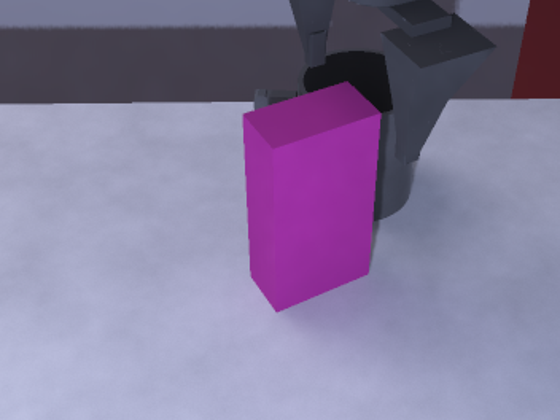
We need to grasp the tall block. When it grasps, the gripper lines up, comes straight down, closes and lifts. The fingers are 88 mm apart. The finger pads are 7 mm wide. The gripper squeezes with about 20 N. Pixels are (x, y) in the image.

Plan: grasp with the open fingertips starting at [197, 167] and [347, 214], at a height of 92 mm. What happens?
It slips out as the fingers close.
